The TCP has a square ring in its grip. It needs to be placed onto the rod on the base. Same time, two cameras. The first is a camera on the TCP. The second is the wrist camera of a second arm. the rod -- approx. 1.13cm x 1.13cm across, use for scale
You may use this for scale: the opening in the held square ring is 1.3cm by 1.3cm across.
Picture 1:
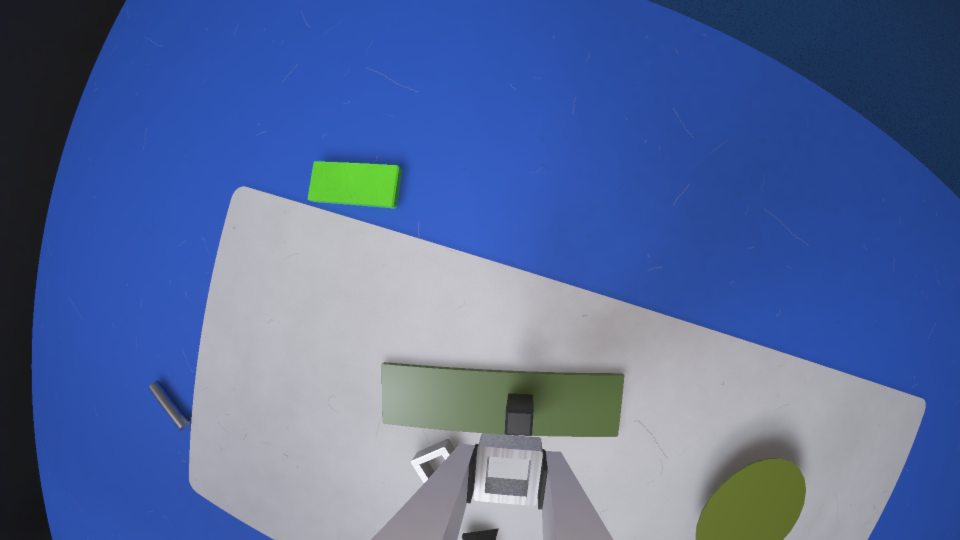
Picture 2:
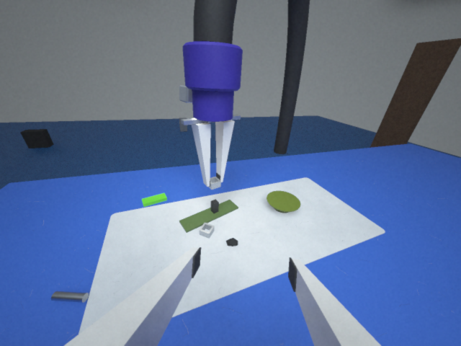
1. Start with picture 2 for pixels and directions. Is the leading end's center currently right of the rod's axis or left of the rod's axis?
left
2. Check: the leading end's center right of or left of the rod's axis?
left
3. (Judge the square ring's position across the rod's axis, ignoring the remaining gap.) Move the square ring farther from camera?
Yes
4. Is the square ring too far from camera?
No
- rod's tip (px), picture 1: (519, 423)
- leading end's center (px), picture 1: (509, 461)
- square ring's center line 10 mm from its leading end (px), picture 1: (507, 475)
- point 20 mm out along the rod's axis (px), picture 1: (518, 442)
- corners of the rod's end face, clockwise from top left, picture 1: (508, 412), (530, 413), (529, 434), (507, 433)
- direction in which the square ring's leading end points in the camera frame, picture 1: [0.11, 0.01, 0.99]
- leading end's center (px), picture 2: (213, 185)
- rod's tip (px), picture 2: (214, 201)
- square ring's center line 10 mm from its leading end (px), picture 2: (213, 180)
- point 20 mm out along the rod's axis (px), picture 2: (214, 192)
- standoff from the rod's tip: 3.6 cm
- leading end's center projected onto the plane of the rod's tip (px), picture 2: (213, 201)
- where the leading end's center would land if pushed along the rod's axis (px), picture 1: (512, 424)
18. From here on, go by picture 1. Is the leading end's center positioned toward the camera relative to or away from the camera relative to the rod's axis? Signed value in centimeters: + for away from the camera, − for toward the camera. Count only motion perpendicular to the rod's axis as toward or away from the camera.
0.0
